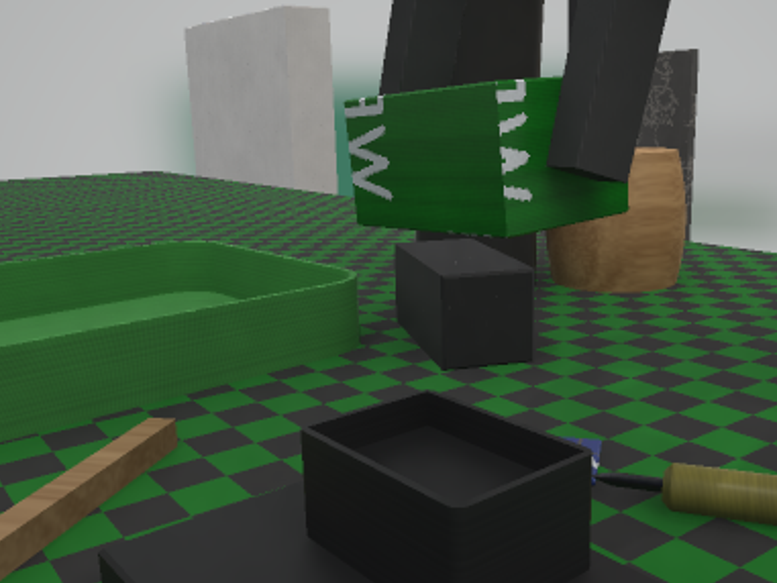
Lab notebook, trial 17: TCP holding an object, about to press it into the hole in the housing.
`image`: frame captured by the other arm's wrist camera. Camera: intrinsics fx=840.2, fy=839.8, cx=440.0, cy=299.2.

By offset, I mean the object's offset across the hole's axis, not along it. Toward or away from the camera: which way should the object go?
Toward the camera
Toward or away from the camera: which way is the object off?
Away from the camera
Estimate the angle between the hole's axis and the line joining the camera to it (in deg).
68°
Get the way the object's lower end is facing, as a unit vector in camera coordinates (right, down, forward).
[0.09, 0.97, 0.22]
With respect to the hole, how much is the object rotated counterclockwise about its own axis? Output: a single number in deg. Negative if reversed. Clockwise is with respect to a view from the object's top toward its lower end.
-2
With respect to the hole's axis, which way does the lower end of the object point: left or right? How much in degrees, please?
right, 4°
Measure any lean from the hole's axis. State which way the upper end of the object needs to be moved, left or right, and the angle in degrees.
Right, 4 degrees
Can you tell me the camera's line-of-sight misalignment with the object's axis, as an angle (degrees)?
83°
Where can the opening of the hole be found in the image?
[439, 438]
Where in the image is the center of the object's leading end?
[486, 219]
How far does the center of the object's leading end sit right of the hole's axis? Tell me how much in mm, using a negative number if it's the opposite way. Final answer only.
10
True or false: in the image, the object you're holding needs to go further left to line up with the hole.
True
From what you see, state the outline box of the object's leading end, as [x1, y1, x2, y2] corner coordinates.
[360, 205, 625, 238]
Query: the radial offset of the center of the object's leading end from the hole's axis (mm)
13 mm
